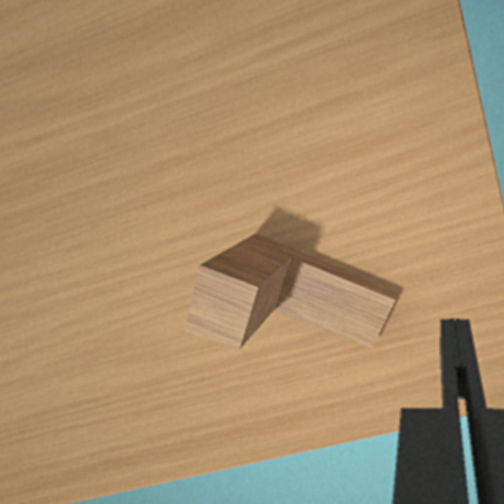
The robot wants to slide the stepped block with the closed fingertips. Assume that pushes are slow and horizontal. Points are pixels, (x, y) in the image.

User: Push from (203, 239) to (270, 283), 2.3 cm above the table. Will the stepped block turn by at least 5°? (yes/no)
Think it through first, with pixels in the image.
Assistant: In the image, it goes mostly right.
The center of mass is at (282, 292).
The push's line passes through the center of mass.
Pushing right, through the center of mass, slides it with almost no turn.
Answer: no
